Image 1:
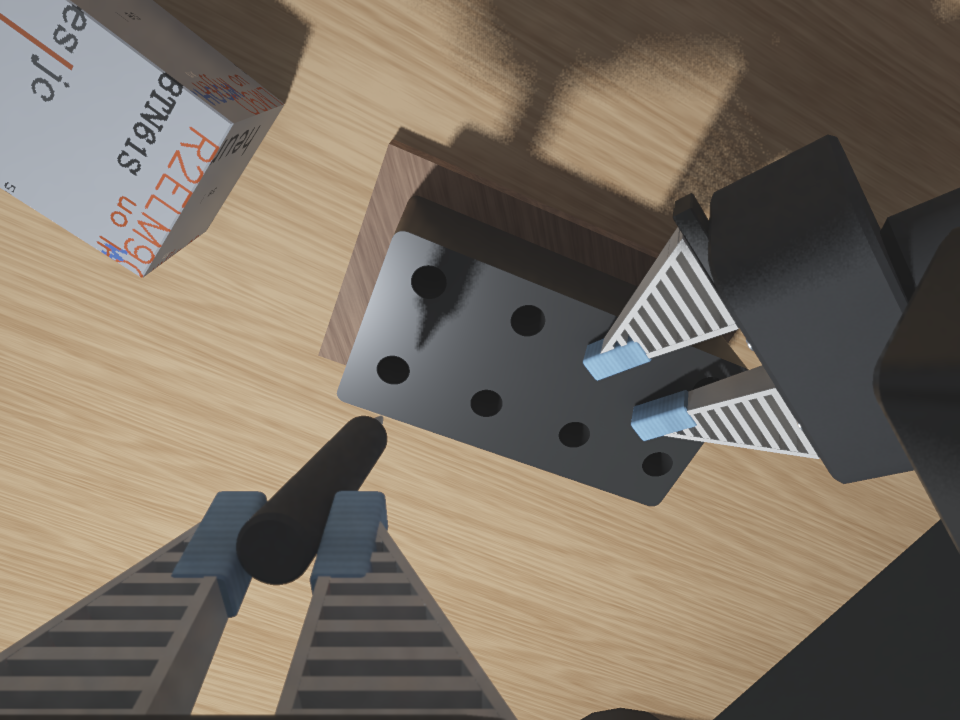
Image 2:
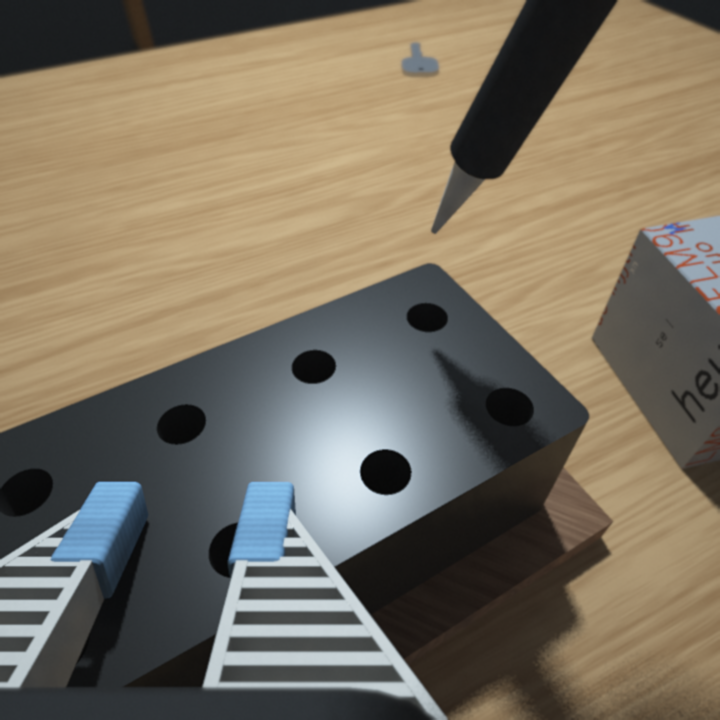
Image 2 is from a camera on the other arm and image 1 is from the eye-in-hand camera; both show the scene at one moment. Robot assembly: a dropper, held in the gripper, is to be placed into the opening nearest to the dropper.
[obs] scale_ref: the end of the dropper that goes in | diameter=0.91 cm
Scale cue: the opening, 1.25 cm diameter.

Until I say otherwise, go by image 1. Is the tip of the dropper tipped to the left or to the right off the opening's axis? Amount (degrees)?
Right, 7 degrees
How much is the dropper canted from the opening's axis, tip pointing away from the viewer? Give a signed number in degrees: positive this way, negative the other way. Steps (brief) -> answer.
Tip at [380, 418]
50 mm back along its center line: [342, 465]
If it were straight, that would be at [353, 524]
The difference has a component of 47.7 px toward the viewer
At about 2.99 px/mm, that's 47.7 / 2.99 = 16.0 mm
Its tail end leans asin(16.0 / 50) = 19° that way, so its tip points away from the viewer
Answer: 19
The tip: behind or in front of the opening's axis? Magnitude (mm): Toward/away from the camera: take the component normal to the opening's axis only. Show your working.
Image 1: tip at [380, 418], opening at [393, 370]
Image 2: tip at [434, 231], opening at [427, 317]
Let g be the gap along the axis, d the offset away from image 1's camera, and s the offset to the right in image 1
s ≈ 0.0 mm
In image 1 it looks 16.4 mm out along the axis: 0.5 g + 0.86 d = 16.4
In image 2 it looks 22.3 mm out along the axis: 0.71 g + 0.49 d - 0.5 s = 22.3
Solving: g = 30.5 mm, d = 1.4 mm
Answer: Behind, 1.4 mm
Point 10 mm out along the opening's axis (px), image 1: [389, 383]
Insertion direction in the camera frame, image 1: [0.00, -0.47, 0.88]
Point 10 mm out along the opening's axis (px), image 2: [430, 292]
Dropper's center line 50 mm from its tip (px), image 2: [540, 51]
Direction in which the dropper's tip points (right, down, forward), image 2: [-0.28, 0.47, 0.83]
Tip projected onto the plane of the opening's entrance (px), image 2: [424, 314]
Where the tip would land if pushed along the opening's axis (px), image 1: [392, 372]
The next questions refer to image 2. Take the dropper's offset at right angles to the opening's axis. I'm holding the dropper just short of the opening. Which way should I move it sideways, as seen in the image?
Right.
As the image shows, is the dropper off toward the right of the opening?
No
